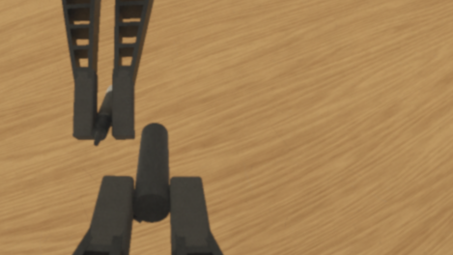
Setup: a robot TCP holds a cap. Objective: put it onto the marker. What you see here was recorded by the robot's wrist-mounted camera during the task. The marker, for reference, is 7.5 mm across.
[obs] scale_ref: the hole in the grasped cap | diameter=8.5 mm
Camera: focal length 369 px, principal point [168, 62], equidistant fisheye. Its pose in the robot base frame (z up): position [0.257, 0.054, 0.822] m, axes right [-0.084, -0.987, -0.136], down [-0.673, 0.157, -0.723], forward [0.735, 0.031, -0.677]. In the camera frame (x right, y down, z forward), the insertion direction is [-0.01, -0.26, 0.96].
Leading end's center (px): [154, 134]
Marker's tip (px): [96, 143]
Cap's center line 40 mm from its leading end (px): [152, 191]
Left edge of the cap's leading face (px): [141, 131]
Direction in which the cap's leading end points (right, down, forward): [-0.01, -0.26, 0.96]

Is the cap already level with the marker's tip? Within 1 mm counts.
Yes
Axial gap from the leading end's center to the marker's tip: 0 mm
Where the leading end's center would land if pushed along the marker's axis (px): [154, 134]

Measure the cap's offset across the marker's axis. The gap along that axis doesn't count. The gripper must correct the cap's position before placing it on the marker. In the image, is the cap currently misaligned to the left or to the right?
To the right

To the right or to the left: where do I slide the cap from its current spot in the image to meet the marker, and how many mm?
To the left, 23 mm

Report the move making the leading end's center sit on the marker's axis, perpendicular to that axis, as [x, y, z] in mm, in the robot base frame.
[-0.3, 25.0, -0.7]

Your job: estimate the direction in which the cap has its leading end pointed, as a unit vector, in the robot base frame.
[0.89, 0.00, -0.46]

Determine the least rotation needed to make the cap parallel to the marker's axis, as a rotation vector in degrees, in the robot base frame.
[0, 0, 0]

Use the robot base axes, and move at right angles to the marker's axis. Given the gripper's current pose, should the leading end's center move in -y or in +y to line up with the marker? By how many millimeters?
+y, 25 mm

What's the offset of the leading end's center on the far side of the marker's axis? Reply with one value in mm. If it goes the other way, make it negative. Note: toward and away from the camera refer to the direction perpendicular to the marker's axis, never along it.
-10

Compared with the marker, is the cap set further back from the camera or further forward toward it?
Further forward

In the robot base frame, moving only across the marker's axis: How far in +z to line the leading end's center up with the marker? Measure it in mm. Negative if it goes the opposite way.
-1
